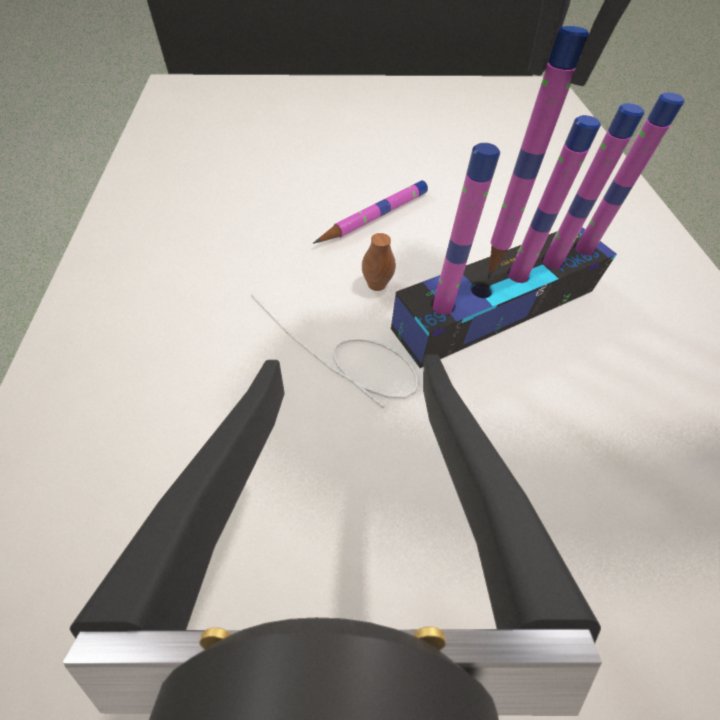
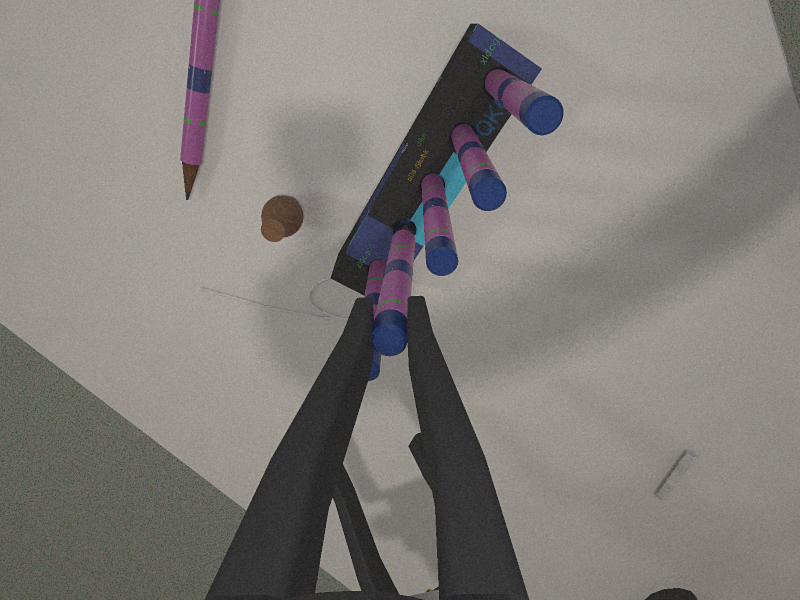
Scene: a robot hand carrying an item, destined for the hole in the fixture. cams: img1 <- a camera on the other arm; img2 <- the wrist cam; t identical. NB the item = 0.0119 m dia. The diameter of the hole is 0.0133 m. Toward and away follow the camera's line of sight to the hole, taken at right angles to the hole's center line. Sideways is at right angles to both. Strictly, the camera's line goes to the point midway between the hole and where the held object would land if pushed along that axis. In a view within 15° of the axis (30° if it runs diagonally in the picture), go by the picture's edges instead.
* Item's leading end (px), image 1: [488, 278]
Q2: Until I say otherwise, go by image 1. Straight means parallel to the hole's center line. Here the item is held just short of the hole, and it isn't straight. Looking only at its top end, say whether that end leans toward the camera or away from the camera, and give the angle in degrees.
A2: Away from the camera, 4°
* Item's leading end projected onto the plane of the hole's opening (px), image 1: [486, 285]
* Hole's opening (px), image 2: [404, 230]
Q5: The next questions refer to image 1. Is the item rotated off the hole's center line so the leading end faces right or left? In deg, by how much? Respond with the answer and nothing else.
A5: 1° right
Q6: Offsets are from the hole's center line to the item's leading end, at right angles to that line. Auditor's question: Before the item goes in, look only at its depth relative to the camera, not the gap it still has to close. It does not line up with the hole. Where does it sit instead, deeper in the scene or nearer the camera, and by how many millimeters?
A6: Deeper in the scene, 4.7 mm
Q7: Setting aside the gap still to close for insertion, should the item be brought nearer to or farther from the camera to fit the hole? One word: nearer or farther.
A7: nearer
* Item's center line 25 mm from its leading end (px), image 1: [500, 243]
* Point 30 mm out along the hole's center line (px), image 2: [403, 252]
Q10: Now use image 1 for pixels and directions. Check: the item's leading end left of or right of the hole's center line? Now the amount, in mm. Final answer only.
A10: 1.3 mm right
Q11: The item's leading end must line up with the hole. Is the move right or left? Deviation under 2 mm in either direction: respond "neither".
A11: neither
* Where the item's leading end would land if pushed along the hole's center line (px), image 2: [405, 222]
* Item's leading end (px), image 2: [405, 226]
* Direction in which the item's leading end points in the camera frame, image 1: [-0.04, 0.64, 0.77]
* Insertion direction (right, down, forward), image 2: [0.02, -0.50, 0.87]
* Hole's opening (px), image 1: [482, 289]
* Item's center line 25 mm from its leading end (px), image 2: [403, 241]
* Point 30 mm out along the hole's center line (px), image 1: [496, 251]
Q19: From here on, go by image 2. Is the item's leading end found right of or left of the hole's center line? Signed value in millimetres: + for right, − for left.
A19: 0.5
